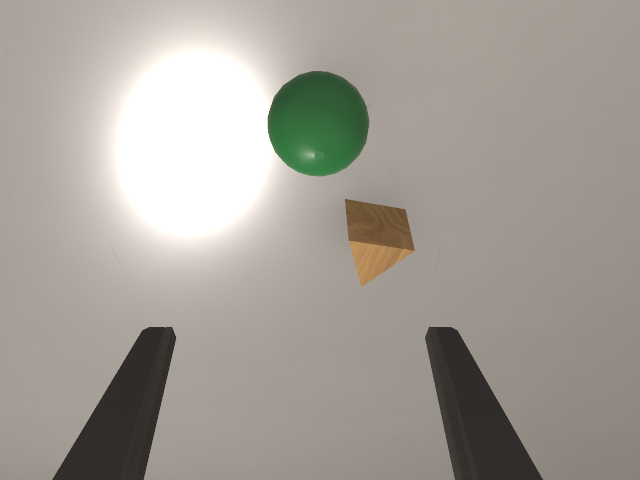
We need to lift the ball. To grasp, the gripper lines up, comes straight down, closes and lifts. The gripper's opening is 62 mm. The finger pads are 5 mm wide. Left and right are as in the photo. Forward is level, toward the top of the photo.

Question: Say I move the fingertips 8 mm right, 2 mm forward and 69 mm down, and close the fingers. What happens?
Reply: The fingers miss it, and close on air.

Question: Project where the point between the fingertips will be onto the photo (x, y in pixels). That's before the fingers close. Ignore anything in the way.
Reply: [327, 158]

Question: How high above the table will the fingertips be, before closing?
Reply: 43 mm

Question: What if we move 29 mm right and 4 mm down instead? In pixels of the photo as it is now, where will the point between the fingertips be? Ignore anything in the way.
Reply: [415, 314]

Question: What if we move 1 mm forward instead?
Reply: [301, 328]
